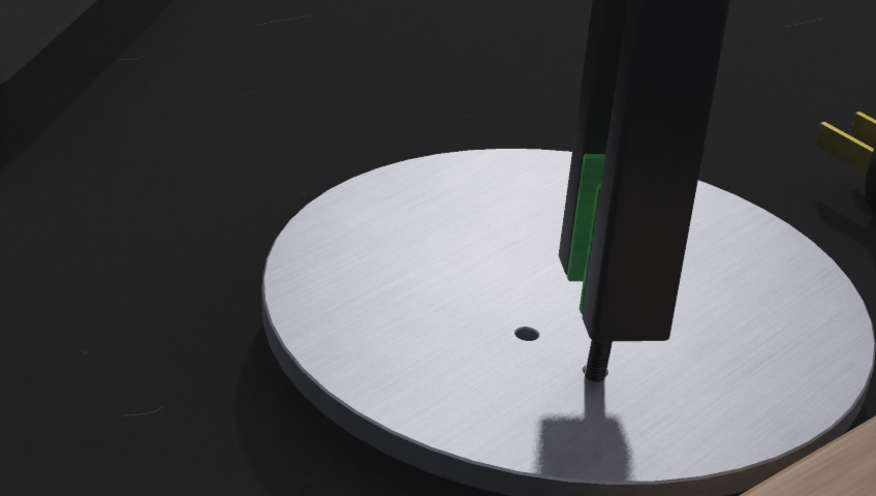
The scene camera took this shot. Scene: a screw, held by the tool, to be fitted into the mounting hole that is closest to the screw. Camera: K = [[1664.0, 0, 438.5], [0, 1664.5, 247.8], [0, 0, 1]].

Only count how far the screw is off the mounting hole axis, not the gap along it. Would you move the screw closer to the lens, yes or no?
No
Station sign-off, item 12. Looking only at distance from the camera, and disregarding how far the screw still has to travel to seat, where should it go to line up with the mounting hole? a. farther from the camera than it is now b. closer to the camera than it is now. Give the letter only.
a
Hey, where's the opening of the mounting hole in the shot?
(595, 370)
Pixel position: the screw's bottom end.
(594, 376)
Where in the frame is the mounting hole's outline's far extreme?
(596, 364)
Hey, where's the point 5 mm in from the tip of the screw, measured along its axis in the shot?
(599, 354)
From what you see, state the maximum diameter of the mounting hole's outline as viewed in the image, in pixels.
23 px
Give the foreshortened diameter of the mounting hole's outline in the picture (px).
13 px
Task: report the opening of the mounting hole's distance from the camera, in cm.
31.3 cm
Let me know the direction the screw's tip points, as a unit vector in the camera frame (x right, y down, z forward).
[-0.12, 0.85, 0.51]
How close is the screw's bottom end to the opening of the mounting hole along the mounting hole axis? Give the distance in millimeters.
0.2 mm
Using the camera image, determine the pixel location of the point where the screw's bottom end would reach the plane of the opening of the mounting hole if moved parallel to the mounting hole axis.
(594, 377)
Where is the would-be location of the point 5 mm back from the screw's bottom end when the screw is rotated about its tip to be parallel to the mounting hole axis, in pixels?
(597, 354)
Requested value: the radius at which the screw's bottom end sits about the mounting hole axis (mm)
2.3 mm
